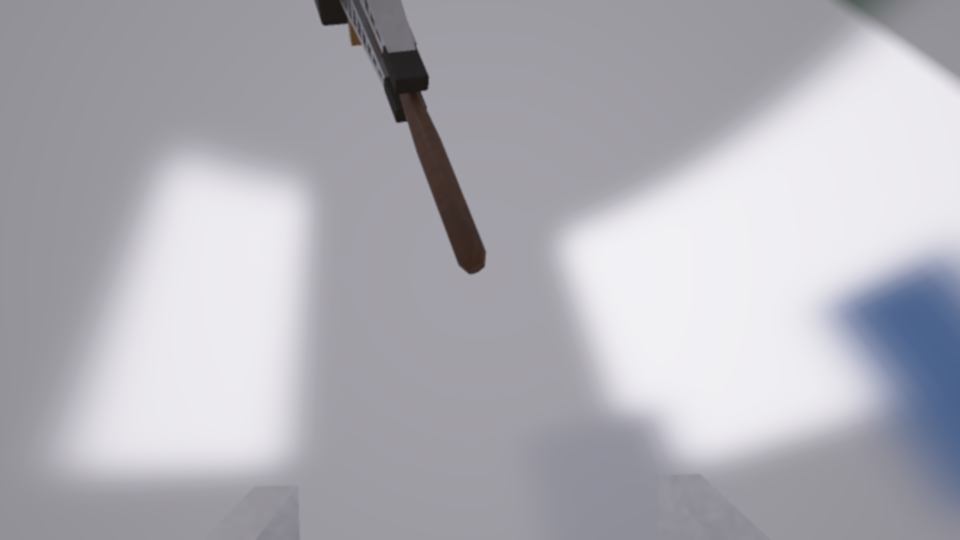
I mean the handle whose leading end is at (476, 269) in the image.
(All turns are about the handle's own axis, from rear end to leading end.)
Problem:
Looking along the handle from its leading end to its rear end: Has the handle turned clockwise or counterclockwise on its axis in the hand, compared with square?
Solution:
Clockwise
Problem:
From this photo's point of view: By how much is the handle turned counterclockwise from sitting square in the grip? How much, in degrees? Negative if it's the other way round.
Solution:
-28
